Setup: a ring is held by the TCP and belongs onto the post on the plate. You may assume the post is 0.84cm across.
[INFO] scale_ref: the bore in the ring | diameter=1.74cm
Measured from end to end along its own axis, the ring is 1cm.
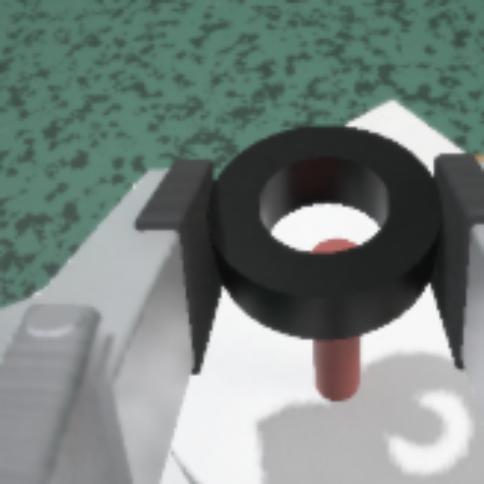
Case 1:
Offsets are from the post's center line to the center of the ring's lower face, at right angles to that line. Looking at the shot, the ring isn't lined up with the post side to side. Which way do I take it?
Right
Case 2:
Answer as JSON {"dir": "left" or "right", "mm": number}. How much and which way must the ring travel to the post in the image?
{"dir": "right", "mm": 2}
